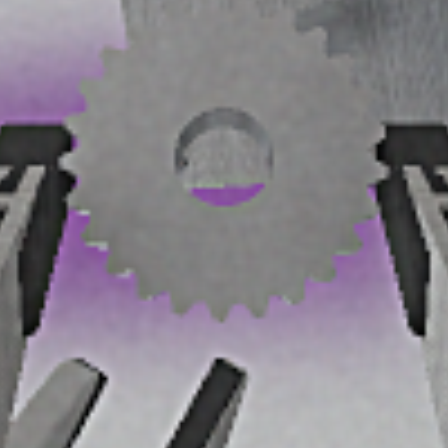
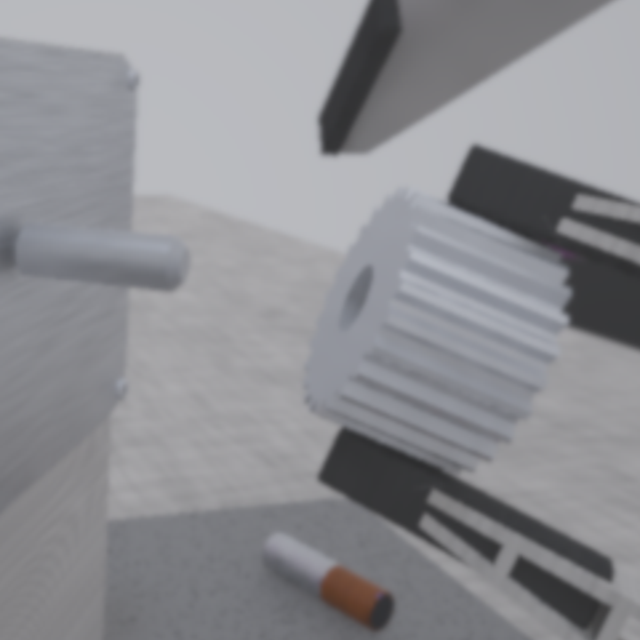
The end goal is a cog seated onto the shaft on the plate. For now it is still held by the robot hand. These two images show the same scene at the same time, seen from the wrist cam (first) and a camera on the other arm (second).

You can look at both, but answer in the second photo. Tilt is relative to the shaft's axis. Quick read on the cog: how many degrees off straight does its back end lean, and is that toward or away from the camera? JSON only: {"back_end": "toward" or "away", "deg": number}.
{"back_end": "away", "deg": 20}
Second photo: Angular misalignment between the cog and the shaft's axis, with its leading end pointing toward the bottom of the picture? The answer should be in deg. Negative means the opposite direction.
-17
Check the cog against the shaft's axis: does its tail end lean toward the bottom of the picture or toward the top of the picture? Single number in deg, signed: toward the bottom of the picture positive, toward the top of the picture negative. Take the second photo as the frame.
+17
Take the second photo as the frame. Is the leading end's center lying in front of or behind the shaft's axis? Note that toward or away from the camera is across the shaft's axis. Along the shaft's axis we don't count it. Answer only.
In front
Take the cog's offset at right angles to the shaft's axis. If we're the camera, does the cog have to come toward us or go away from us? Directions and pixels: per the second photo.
away from us
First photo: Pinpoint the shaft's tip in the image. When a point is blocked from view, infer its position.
(275, 60)
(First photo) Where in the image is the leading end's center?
(224, 171)
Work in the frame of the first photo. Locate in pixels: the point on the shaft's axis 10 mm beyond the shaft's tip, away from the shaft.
(256, 71)
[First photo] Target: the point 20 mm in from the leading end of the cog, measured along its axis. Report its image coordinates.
(224, 159)
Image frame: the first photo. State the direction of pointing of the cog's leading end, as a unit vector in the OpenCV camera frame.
[0.00, 0.13, 0.99]
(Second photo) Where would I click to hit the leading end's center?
(355, 298)
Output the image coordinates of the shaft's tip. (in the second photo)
(185, 265)
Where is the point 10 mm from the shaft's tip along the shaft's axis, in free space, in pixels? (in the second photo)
(239, 270)
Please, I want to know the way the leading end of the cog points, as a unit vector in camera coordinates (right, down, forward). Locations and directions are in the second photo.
[-0.92, -0.39, 0.02]
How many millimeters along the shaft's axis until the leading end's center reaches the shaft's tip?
31.2 mm
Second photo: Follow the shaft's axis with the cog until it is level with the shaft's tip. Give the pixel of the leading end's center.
(169, 278)
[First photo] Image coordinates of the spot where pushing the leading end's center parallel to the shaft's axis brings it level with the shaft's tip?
(288, 123)
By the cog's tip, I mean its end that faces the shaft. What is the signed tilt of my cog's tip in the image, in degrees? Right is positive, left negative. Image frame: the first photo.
-18°
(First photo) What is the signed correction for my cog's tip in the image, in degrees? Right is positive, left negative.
18°
